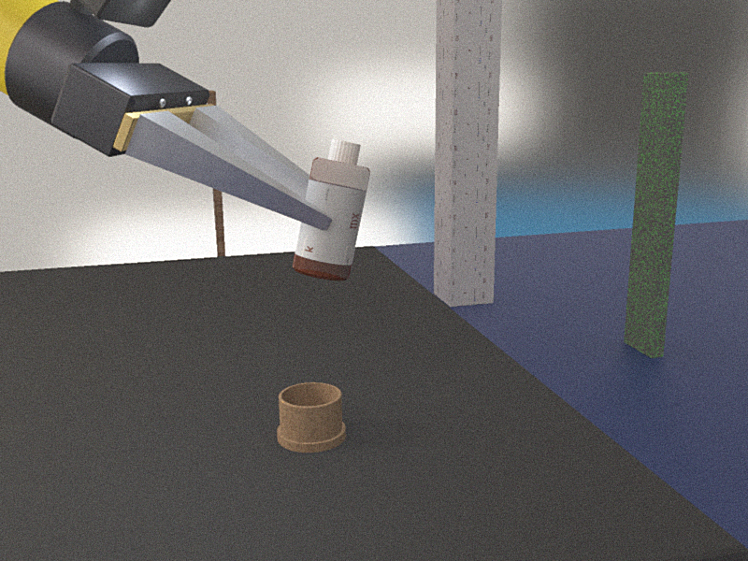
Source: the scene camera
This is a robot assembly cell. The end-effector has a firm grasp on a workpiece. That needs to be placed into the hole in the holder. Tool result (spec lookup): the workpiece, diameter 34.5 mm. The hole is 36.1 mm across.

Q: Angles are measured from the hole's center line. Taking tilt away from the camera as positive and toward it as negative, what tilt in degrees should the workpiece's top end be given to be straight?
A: -6°
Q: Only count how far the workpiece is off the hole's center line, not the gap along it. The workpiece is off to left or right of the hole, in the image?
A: Right
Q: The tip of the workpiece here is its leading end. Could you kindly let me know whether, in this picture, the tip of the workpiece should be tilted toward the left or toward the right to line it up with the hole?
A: The tip should be tilted toward the right.
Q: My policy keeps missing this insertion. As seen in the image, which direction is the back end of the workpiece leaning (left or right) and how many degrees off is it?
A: Right, 13 degrees
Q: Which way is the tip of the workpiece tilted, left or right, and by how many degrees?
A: Left, 13 degrees
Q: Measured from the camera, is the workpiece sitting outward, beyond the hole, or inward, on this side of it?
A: Inward
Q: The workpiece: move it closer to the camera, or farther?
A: Farther
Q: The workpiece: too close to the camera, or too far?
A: Too close
